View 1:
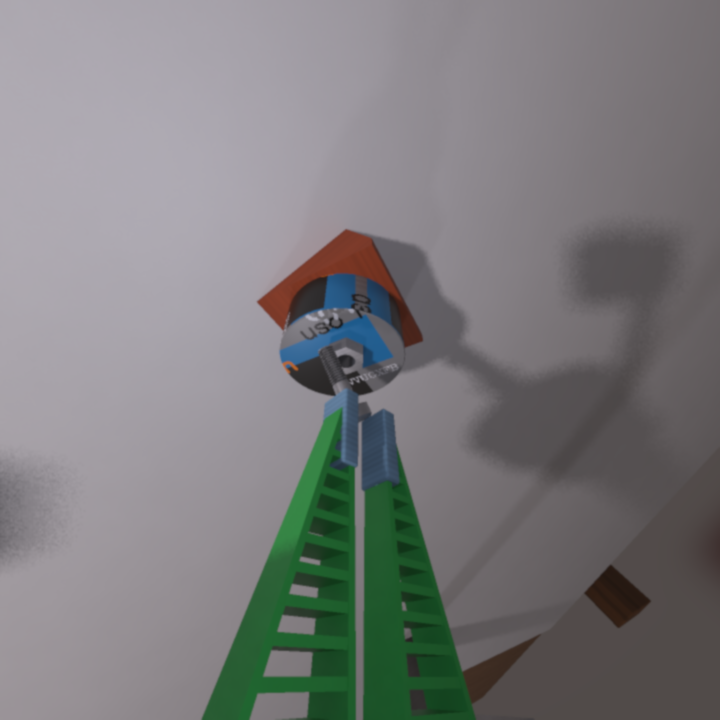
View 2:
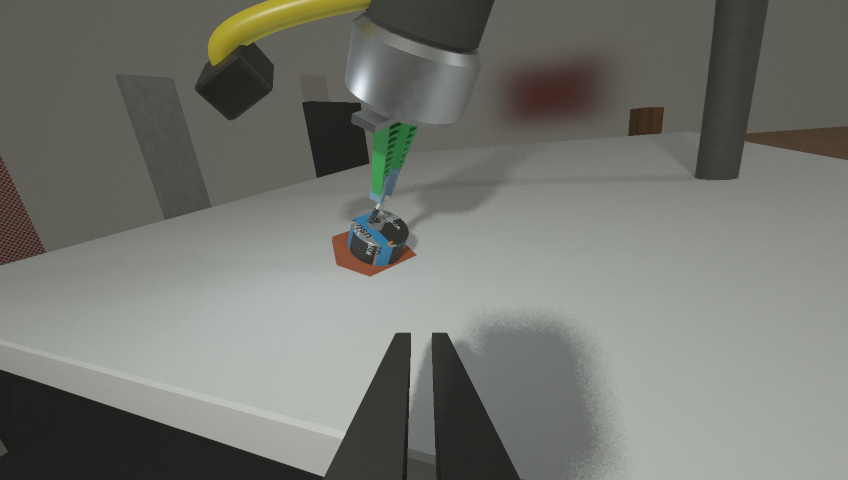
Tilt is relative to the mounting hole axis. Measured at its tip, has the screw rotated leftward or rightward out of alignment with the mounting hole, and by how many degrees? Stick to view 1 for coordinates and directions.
Leftward, 26.6°
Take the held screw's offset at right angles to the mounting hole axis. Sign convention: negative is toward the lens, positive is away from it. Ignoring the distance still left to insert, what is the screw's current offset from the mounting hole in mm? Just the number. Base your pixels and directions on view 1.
-7.5
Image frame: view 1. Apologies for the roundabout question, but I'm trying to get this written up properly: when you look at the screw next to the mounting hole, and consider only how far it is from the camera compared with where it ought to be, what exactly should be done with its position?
Move it farther from the camera
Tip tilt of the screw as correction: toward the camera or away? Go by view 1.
As correction, the tip should be tilted 23.7° away from the camera.
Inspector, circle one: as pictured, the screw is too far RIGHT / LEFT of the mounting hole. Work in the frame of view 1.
Left
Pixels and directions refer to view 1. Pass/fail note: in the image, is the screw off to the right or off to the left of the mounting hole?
Off to the left
